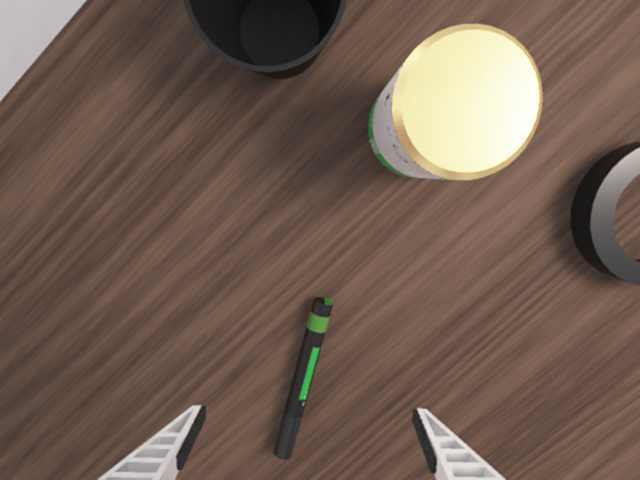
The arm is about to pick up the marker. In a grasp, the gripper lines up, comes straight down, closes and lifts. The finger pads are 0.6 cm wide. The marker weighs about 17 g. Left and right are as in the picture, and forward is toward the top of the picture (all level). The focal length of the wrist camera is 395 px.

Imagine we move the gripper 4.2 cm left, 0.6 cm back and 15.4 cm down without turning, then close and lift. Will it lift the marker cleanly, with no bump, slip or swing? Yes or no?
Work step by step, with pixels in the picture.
Open fingertips: (209, 304) and (317, 306)
Their height above the table: 0.2 cm
Way in: a finger hits the marker at (320, 315).
Answer: No
